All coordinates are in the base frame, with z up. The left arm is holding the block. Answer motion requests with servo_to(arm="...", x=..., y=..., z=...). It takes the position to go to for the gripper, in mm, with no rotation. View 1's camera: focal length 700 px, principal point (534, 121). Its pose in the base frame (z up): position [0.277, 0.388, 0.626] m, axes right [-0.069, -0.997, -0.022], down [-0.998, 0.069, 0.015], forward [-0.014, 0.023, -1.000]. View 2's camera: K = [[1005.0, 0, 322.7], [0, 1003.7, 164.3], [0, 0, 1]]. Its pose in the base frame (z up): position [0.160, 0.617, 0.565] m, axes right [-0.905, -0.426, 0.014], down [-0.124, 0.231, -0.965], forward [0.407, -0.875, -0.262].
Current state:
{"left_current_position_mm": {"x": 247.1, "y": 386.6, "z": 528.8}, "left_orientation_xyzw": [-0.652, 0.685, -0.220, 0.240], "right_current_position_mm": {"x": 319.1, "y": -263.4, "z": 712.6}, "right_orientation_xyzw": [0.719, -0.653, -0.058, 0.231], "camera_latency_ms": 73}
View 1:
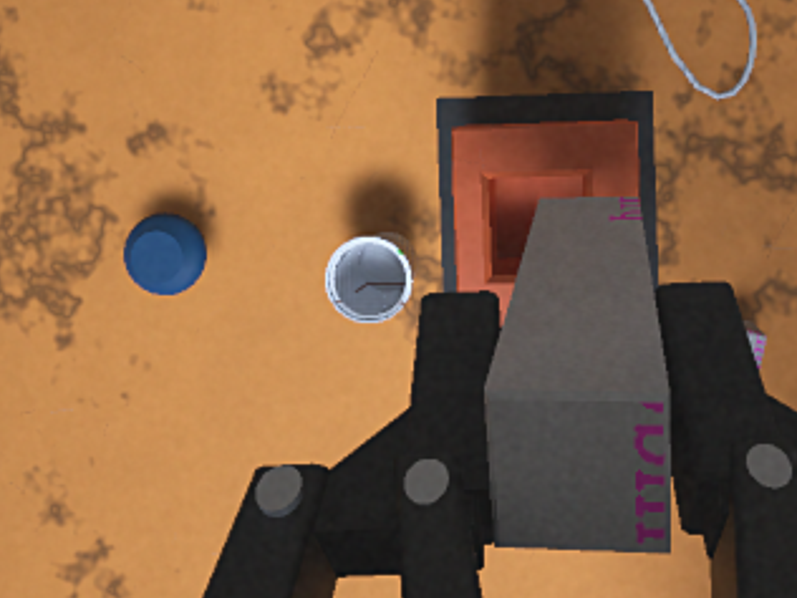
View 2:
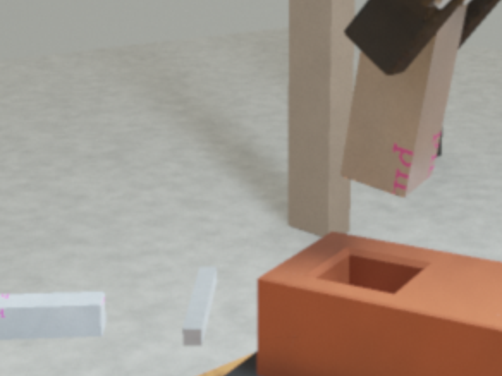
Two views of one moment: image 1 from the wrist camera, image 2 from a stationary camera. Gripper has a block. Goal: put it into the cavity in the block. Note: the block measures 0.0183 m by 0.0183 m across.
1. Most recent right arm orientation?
[0.719, -0.653, -0.058, 0.231]
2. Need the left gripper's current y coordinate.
386.6 mm
